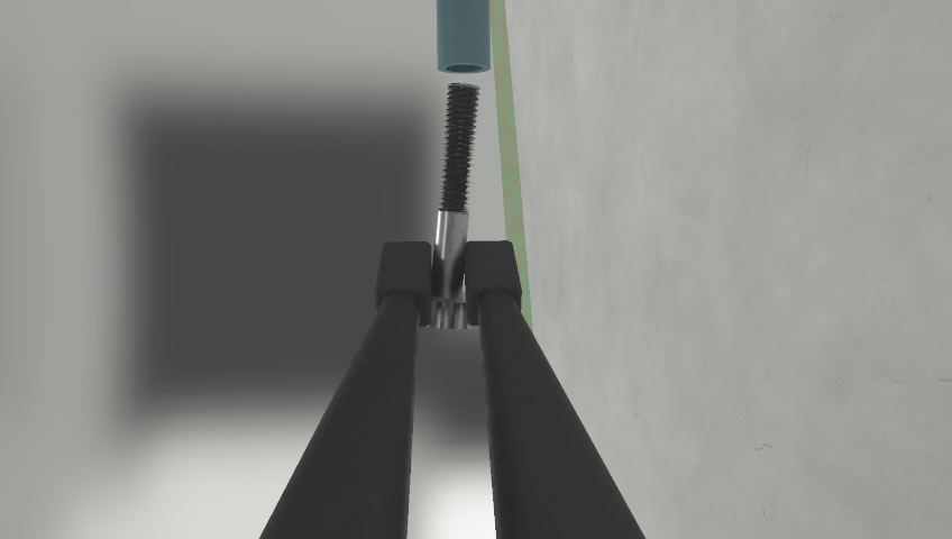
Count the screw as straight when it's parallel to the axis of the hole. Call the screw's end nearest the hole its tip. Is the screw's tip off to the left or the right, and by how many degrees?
The right, 6°
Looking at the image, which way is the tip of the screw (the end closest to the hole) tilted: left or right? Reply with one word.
right
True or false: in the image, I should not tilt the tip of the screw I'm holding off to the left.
False
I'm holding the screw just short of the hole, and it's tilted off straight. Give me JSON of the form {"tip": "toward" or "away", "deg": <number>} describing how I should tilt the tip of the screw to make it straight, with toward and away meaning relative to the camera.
{"tip": "away", "deg": 3}
